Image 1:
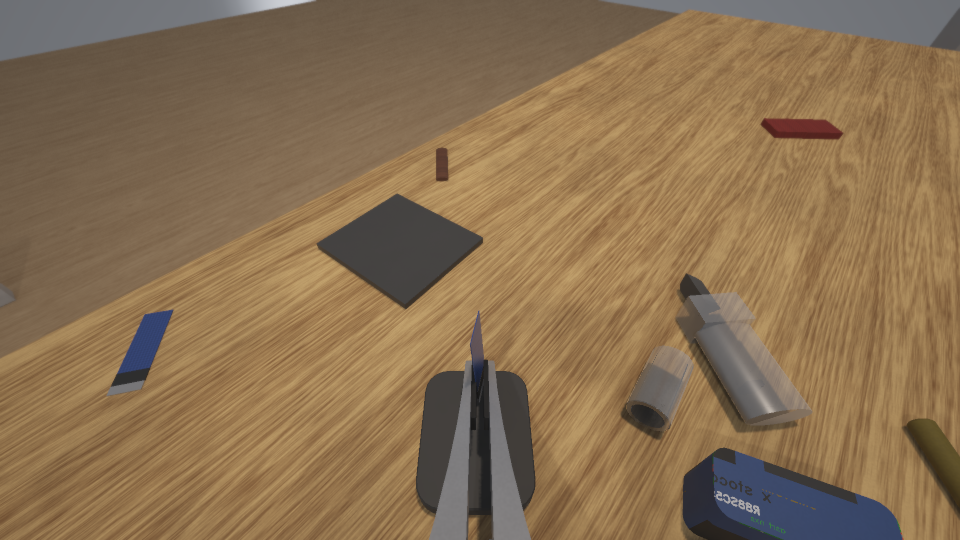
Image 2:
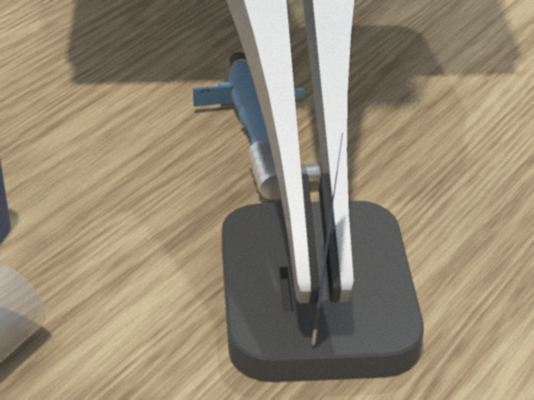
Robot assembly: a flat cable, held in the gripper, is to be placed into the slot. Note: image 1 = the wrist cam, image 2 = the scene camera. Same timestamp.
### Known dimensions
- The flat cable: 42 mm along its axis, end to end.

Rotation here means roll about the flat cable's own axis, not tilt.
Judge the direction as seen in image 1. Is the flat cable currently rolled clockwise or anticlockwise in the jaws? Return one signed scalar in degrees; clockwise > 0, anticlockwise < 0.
12
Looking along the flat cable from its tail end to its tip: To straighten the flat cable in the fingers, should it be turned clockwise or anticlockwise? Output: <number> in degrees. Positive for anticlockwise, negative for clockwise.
12
